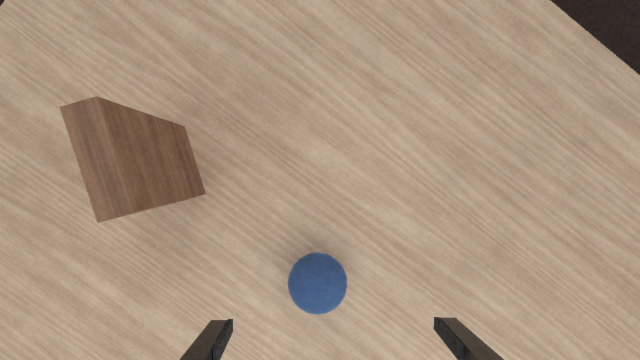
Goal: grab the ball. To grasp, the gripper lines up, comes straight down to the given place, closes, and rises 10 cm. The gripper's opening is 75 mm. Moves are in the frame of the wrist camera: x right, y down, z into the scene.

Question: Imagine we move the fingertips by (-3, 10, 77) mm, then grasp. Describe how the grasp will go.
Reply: It slips out of the fingers as they lift.

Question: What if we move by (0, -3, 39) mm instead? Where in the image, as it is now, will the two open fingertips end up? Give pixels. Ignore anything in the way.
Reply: (253, 284) and (407, 283)

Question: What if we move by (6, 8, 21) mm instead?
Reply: (260, 323) and (431, 321)

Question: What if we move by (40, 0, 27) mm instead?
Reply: (337, 299) and (501, 298)

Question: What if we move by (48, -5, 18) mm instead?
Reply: (357, 296) and (531, 294)

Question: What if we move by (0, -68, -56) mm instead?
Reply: (164, 111) and (520, 115)

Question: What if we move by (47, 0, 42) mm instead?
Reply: (349, 289) and (499, 287)
